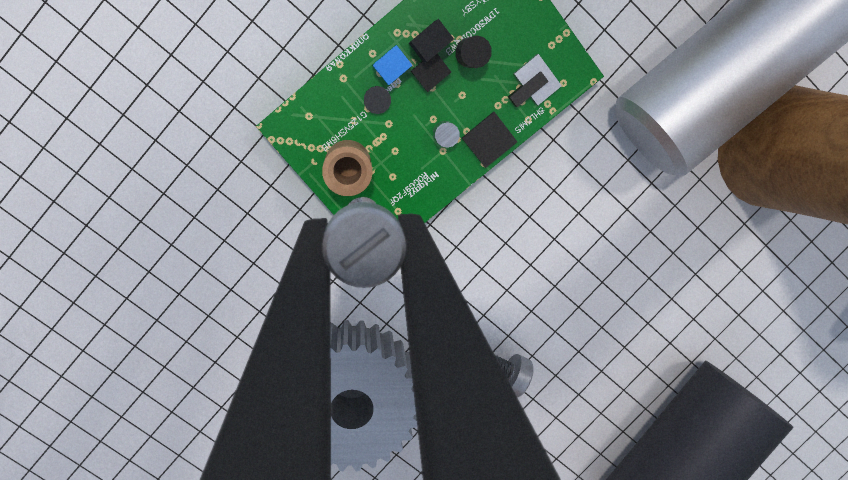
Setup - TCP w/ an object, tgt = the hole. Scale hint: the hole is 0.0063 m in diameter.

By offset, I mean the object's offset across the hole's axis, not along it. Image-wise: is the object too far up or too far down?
Too far down

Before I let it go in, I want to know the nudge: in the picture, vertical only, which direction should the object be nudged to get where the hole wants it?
Up

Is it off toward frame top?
No

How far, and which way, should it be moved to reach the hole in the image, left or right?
2.9 mm left

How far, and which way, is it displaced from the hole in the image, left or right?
2.9 mm right

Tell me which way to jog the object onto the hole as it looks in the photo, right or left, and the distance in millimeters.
Left, 2.9 millimeters
